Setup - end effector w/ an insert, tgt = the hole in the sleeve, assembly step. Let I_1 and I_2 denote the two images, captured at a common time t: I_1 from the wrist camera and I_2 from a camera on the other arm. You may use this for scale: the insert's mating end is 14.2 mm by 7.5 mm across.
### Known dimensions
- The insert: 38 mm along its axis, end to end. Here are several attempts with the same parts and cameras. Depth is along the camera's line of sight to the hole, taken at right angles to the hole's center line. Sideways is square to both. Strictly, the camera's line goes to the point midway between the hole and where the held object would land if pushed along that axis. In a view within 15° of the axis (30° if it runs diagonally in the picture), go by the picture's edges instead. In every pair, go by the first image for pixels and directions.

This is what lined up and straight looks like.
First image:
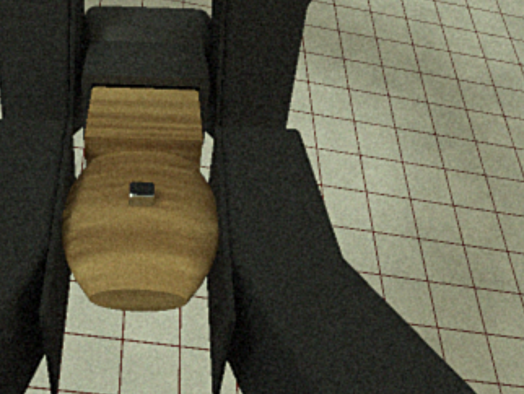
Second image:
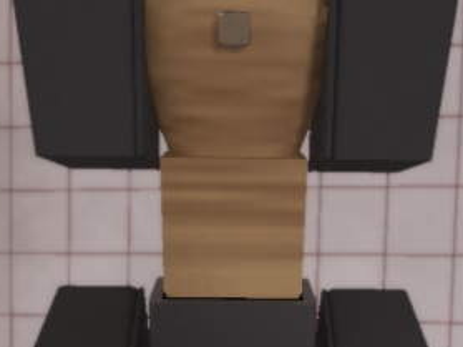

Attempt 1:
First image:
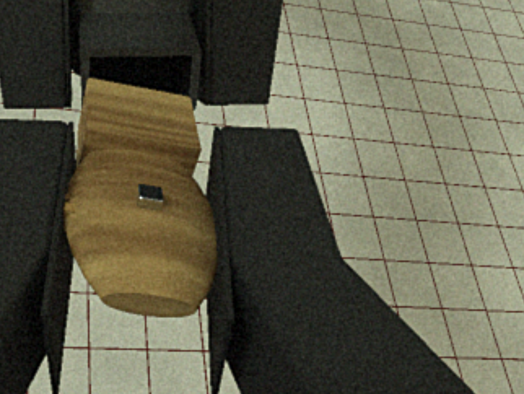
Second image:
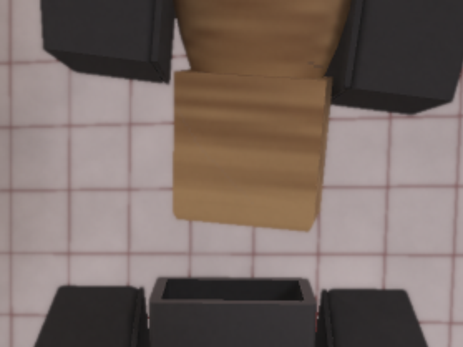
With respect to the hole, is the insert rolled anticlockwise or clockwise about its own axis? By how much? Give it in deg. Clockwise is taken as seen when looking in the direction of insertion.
12° clockwise
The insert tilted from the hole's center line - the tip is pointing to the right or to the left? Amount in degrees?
2° right
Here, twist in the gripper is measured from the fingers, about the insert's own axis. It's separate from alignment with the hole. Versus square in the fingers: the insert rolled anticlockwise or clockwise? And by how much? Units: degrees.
12° clockwise

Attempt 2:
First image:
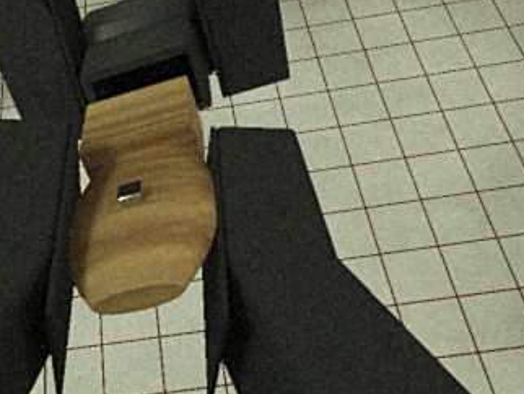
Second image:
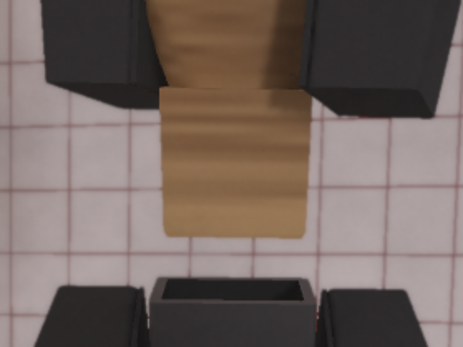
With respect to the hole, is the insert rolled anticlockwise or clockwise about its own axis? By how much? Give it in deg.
0°
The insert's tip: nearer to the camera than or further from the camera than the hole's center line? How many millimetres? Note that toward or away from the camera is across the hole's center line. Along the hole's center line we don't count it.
0.0 mm
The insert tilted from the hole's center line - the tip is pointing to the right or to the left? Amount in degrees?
0°
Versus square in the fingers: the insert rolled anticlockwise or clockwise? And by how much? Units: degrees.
20° anticlockwise

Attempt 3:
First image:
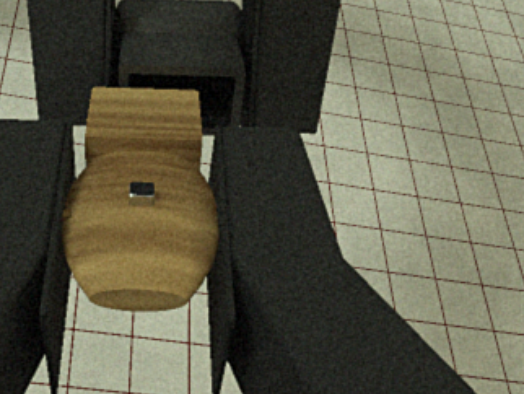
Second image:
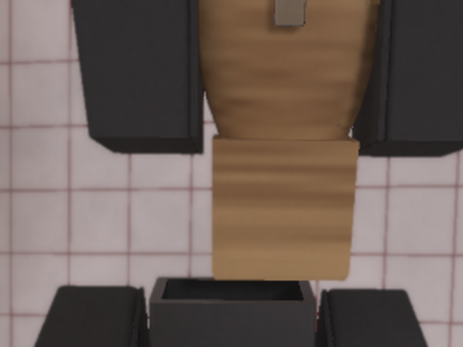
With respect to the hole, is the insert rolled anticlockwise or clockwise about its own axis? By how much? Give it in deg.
0°
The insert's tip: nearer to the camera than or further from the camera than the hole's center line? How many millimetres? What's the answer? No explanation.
0.6 mm further
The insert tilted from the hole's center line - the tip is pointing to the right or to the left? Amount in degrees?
0°
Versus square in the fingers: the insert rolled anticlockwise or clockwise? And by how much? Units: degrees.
0°

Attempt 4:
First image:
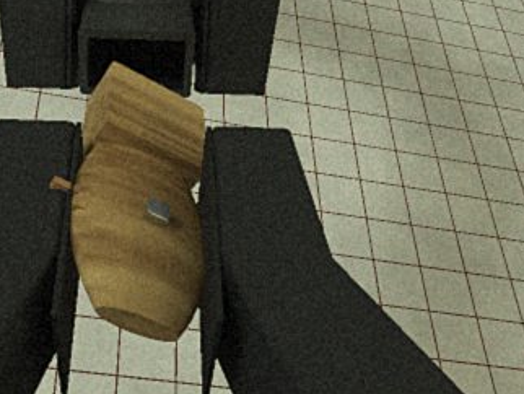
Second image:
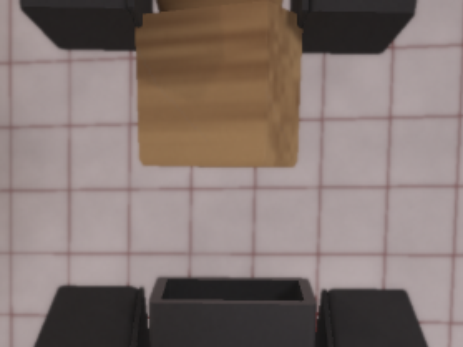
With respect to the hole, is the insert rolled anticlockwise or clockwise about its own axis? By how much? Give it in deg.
29° clockwise
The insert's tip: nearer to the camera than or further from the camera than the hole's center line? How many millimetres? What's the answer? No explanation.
0.1 mm nearer
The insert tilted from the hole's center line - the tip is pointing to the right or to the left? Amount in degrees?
0°
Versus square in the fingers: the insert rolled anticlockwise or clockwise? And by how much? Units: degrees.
29° clockwise

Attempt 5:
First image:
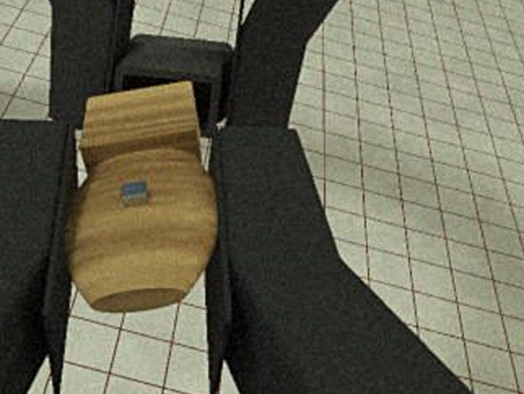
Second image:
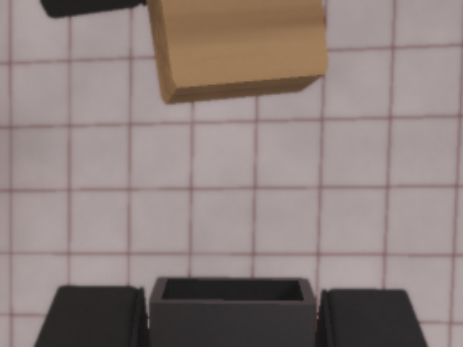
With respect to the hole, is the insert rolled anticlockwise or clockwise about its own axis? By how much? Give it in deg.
14° anticlockwise
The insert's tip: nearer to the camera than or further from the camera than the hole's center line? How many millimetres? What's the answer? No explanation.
3.2 mm nearer
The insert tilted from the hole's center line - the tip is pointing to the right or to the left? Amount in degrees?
12° left
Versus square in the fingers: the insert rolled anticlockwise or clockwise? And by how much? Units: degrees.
13° anticlockwise
